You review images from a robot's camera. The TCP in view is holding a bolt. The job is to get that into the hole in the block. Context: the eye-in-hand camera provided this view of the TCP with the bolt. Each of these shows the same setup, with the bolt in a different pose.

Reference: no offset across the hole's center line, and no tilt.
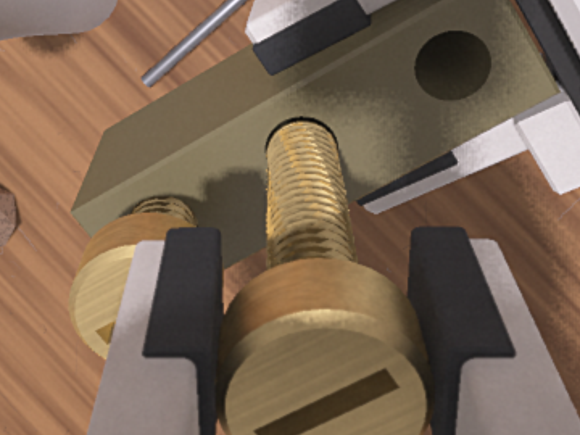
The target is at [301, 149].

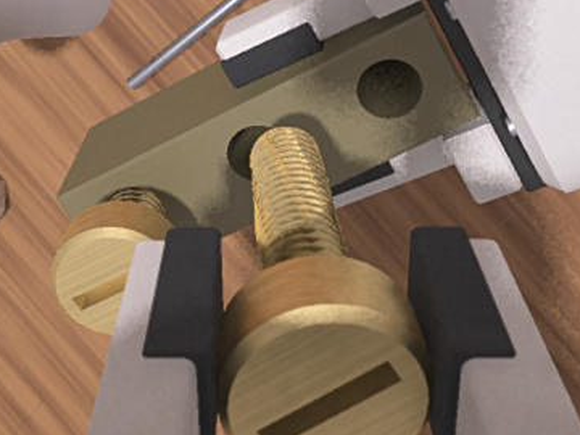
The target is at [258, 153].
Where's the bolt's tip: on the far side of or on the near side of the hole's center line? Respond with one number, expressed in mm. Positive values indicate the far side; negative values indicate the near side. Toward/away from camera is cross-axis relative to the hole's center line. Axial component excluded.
-13.5

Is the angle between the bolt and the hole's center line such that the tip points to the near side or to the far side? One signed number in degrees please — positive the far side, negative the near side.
1

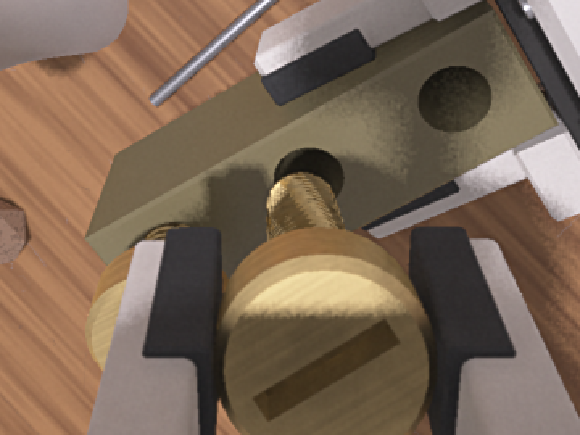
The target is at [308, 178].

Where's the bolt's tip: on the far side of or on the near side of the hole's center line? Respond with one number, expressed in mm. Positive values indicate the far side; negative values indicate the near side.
2.8

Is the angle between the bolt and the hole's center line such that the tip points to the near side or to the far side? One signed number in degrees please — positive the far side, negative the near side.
15

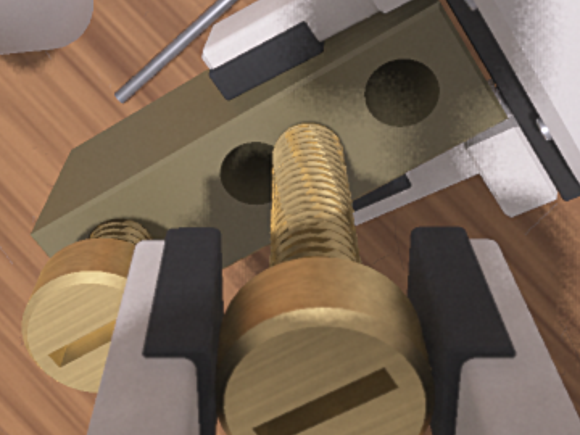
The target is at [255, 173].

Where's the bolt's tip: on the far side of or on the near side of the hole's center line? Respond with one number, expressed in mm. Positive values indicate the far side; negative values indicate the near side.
-6.0

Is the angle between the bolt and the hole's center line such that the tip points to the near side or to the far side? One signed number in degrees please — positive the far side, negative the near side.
1

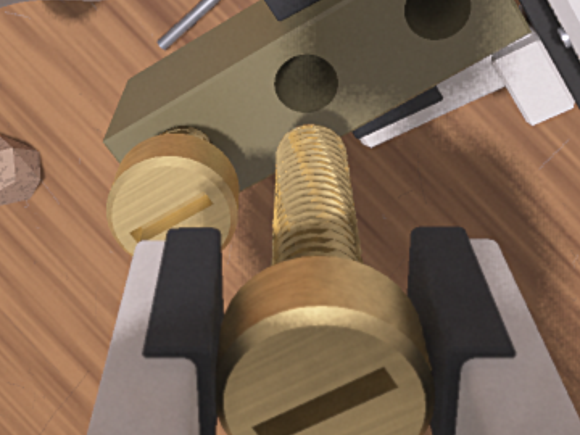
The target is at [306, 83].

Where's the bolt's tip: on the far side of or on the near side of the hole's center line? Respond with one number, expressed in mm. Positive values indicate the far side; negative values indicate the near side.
4.2

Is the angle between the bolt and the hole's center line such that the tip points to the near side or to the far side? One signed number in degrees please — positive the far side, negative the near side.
1

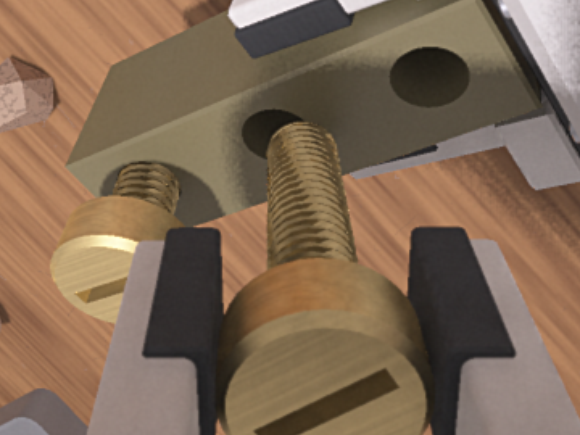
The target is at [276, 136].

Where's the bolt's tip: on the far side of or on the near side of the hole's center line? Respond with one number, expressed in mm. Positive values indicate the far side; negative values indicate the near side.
-1.1

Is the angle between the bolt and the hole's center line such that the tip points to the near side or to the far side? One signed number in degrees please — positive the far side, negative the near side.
16

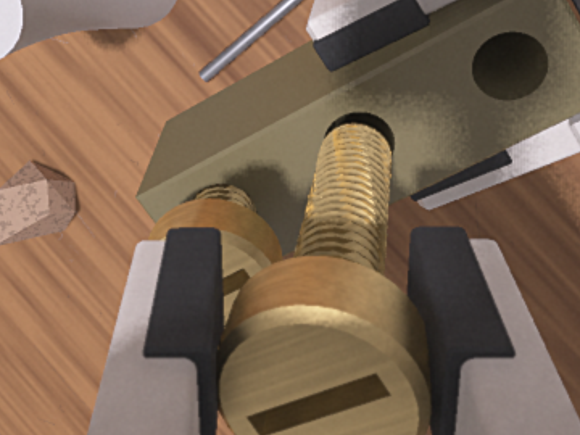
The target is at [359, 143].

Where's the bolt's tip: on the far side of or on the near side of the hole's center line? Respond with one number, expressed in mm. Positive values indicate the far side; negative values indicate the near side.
-1.8

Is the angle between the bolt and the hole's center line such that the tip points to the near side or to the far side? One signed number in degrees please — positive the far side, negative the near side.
1

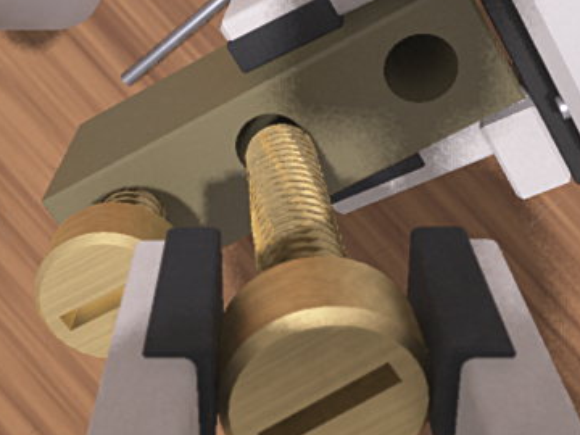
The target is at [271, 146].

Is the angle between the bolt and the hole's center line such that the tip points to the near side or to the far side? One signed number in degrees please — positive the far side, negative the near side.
0
